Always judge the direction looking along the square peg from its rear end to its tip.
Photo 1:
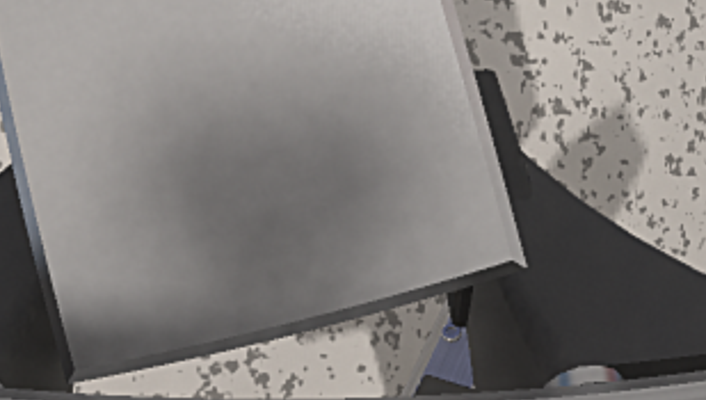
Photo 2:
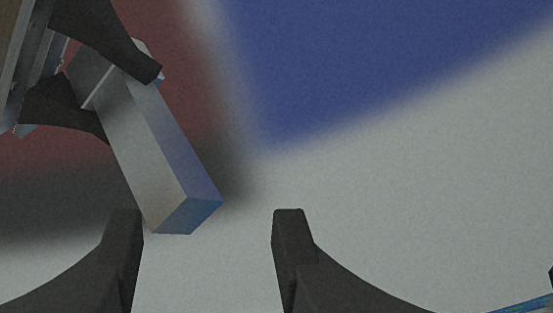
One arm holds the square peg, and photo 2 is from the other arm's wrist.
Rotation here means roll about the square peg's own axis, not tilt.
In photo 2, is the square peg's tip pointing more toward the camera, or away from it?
toward
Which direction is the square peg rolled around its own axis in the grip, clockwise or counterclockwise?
counterclockwise
